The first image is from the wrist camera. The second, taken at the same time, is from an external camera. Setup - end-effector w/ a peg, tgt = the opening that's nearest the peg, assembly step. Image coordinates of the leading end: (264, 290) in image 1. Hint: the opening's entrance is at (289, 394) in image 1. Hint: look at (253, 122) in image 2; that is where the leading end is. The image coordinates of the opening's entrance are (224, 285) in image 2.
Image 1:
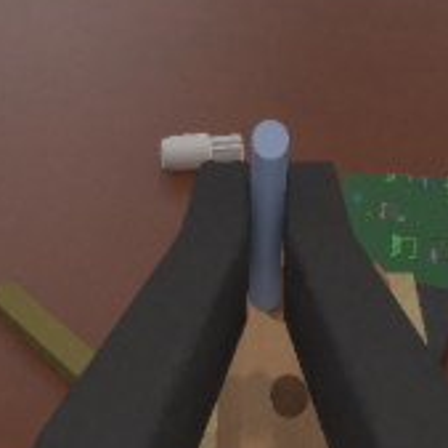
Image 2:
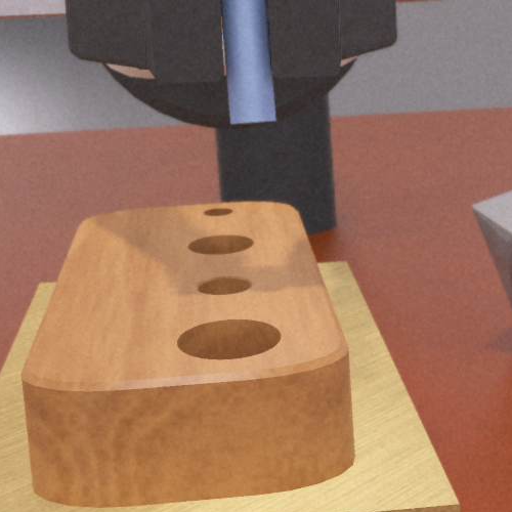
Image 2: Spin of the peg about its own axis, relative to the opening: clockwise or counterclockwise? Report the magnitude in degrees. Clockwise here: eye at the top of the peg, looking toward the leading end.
clockwise, 0.2 degrees

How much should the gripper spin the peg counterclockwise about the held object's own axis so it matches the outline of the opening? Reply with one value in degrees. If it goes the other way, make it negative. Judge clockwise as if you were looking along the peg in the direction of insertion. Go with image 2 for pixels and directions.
0.2

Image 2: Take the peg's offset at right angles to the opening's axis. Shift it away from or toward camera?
Away

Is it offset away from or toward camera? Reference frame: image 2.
Toward

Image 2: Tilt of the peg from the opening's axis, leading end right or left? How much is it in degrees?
right, 0.8 degrees

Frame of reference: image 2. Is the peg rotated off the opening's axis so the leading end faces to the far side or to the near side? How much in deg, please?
near side, 6.8 degrees

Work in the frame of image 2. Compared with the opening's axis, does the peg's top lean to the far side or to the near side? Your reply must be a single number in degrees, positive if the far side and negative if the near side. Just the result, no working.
6.8
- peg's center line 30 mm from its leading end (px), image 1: (269, 160)
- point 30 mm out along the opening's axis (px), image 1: (294, 272)
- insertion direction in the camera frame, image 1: [-0.01, 0.93, 0.38]
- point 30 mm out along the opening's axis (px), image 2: (208, 66)
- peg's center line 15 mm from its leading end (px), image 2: (243, 8)
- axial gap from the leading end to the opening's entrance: 23 mm
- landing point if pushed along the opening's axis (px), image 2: (265, 288)
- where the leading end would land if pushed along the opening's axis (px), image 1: (261, 380)
